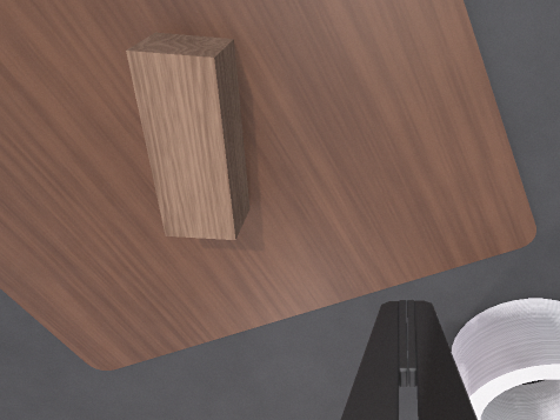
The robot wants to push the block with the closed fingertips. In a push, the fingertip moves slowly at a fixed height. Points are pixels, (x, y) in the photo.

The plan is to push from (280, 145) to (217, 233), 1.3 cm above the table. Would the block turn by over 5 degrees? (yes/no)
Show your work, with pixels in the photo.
In the photo, it goes mostly down.
The center of mass is at (197, 142).
The push's line passes right of the center of mass.
Pushing down, right of the center of mass, turns it clockwise.
Answer: yes
